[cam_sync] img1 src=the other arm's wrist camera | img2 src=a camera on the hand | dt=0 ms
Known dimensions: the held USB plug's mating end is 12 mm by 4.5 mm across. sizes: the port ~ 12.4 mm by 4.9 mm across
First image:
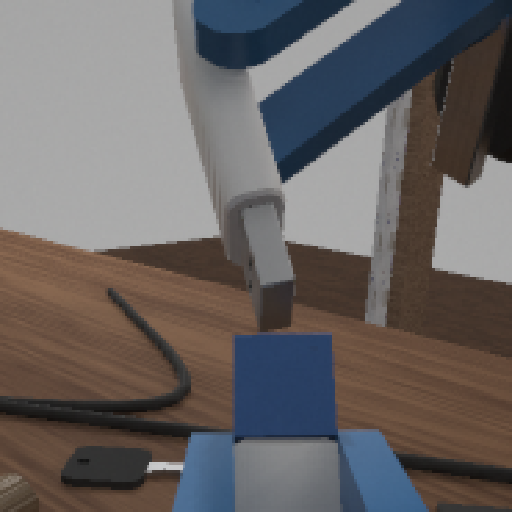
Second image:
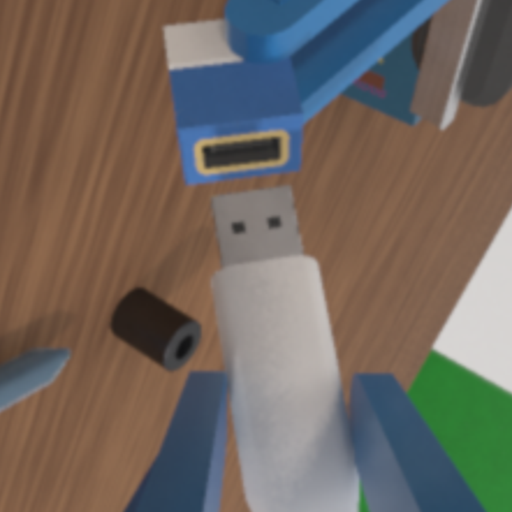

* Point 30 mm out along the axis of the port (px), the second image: (271, 315)
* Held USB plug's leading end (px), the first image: (277, 308)
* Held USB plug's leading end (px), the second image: (250, 197)
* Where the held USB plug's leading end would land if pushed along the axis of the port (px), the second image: (242, 153)
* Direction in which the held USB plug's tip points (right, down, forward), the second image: [-0.16, -0.97, 0.19]
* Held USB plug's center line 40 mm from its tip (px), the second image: (296, 457)
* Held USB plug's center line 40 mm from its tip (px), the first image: (211, 72)
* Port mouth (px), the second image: (242, 152)
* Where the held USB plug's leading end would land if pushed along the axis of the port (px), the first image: (279, 369)
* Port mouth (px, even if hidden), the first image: (279, 369)

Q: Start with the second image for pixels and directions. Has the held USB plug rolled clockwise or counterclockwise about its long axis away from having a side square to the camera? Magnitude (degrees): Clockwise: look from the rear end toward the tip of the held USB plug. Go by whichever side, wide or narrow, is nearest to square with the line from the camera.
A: Clockwise, 6 degrees

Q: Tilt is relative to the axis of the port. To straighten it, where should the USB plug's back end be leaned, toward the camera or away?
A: It should be leaned toward the camera.
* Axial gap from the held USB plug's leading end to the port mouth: 9.0 mm
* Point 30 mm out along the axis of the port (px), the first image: (273, 177)
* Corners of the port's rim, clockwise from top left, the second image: (201, 145), (281, 135), (281, 159), (204, 169)

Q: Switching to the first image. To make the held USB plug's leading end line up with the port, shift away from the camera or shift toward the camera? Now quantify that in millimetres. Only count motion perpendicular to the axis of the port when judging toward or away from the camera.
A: 0.0 mm

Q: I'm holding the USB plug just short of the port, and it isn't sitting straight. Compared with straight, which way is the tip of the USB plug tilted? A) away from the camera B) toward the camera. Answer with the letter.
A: A
